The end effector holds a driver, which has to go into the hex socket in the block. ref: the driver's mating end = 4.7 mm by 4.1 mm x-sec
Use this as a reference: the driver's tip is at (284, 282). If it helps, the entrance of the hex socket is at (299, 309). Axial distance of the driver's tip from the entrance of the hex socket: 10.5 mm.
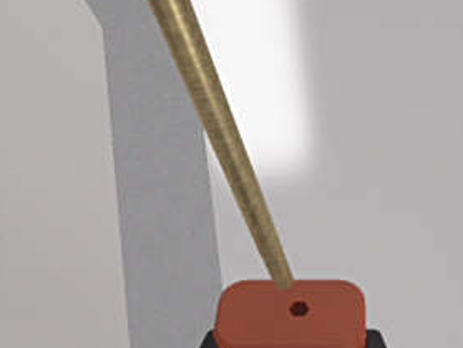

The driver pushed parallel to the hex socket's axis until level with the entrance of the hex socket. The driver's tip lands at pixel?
(288, 309)
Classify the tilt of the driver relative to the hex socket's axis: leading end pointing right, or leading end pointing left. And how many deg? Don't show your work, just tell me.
7.8° right
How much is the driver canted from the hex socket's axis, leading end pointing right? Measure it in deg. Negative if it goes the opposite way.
7.8
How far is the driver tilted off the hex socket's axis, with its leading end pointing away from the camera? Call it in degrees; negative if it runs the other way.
-3.2
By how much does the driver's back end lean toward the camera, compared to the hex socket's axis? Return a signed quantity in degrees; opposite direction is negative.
-3.2
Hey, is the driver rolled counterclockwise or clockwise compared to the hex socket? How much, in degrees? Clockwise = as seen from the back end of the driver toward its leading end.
1.7° counterclockwise
